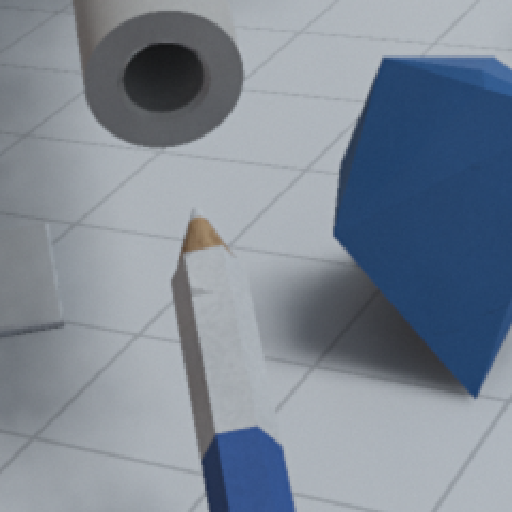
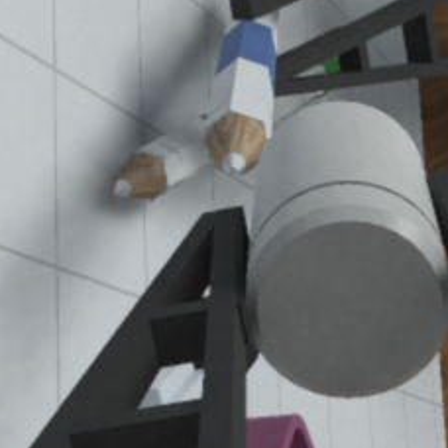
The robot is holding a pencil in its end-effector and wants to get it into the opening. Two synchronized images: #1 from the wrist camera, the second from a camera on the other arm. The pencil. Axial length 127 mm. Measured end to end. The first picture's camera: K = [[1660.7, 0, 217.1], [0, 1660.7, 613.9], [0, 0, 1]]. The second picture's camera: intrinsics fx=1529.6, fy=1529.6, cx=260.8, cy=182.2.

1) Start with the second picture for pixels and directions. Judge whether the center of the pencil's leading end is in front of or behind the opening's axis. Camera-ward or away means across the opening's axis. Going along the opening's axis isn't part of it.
behind

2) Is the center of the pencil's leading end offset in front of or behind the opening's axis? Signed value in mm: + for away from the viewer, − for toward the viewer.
2

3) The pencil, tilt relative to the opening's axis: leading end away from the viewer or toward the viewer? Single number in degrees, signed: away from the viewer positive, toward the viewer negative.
0

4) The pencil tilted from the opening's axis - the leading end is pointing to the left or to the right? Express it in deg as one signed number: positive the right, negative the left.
0

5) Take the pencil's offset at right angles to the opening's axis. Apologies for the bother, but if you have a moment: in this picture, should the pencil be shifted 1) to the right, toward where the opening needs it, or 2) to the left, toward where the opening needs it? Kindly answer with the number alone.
1
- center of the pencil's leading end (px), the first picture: (195, 210)
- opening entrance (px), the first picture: (164, 81)
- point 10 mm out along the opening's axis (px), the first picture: (173, 131)
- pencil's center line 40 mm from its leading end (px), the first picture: (238, 439)
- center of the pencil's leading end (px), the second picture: (232, 170)
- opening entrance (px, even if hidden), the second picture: (339, 182)
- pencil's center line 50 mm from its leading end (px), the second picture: (246, 74)
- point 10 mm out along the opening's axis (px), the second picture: (337, 158)
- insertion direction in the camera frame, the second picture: [-0.02, 0.31, -0.95]
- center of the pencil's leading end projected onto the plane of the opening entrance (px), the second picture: (229, 193)
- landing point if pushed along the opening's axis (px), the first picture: (187, 164)
